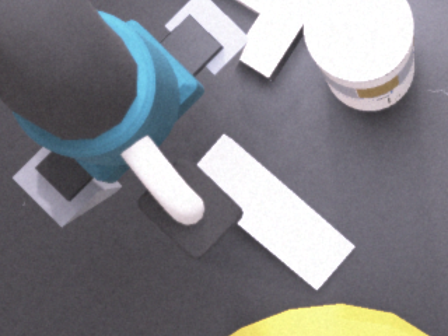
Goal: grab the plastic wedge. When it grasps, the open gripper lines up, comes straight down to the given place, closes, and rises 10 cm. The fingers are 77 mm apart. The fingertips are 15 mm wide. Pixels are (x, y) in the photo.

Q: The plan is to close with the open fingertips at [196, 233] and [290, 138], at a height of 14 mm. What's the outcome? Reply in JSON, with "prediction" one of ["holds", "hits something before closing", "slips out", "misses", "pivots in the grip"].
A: {"prediction": "holds"}
